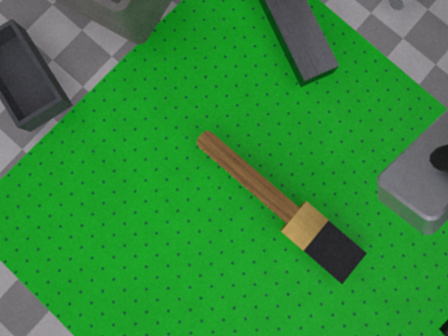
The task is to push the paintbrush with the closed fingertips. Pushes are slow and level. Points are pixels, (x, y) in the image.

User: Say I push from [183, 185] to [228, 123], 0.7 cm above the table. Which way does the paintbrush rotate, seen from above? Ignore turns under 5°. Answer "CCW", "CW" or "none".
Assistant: CW
